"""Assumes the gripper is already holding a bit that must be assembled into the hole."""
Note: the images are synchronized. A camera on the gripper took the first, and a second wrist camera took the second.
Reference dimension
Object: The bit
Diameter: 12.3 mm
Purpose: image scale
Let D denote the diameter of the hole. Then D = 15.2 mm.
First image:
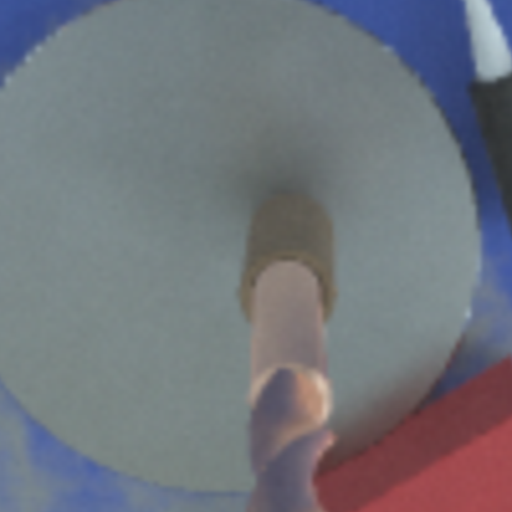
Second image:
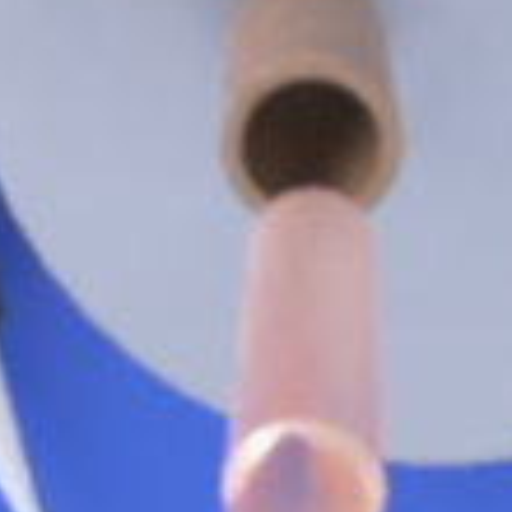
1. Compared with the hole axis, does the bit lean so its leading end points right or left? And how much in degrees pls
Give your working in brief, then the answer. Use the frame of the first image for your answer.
Leading end at (286, 289)
50 mm back along its center line: (289, 384)
If it were straight, that would be at (281, 389)
The difference has a component of 8.1 px right
At about 6.45 px/mm, that's 8.1 / 6.45 = 1.3 mm
Its back end leans asin(1.3 / 50) = 1° that way, so its leading end points left
So: Left, 1°

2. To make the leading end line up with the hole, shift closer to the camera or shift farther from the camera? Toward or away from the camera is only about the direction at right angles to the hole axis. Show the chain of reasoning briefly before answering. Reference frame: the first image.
The first image: leading end at (286, 289), hole at (287, 295)
The second image: leading end at (312, 243), hole at (311, 146)
Let g be the gap along the axis, d the offset away from the first image's camera, and s the offset to the right in the first image
s ≈ -0.2 mm
In the first image it looks -1.0 mm out along the axis: 0.32 g + 0.95 d = -1.0
In the second image it looks 9.7 mm out along the axis: 0.28 g - 0.96 d - 0.08 s = 9.7
Solving: g = 14.4 mm, d = -5.9 mm
So: Farther

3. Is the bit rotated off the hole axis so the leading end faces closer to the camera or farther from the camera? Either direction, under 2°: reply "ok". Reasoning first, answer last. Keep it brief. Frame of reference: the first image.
If it were straight, the bit would be seen about 18° from end-on
It's seen about 17° from end-on
Its back end leans 18 - 17 = 1° closer to the camera, so its leading end points farther from the camera
So: ok
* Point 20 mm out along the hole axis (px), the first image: (285, 329)
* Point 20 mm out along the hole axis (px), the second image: (313, 204)
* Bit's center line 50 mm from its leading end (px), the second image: (305, 454)
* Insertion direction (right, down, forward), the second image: [0.00, -0.35, 0.93]
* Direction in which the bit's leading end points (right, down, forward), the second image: [0.03, -0.37, 0.93]
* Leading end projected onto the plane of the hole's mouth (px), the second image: (310, 199)
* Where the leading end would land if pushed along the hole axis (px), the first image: (288, 266)

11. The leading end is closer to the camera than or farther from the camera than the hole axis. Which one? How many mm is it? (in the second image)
Farther, 5.9 mm

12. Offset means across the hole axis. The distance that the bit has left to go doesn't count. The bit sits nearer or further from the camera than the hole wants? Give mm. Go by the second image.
Further, 5.9 mm.

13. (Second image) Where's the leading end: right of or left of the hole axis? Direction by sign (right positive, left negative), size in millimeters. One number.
-0.3
